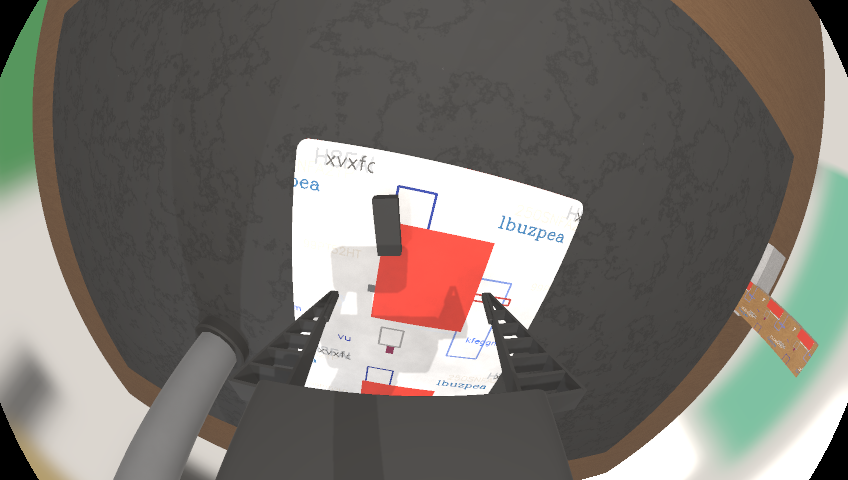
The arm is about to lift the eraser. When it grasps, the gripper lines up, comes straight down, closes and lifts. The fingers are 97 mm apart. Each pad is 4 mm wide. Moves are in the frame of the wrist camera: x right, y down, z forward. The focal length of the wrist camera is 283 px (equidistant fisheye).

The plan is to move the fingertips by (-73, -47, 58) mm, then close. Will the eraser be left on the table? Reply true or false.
true

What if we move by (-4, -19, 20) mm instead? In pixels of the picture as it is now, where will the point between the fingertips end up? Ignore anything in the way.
(405, 264)

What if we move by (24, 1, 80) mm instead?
(439, 279)

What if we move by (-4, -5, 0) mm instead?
(402, 288)

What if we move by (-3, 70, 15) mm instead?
(407, 378)
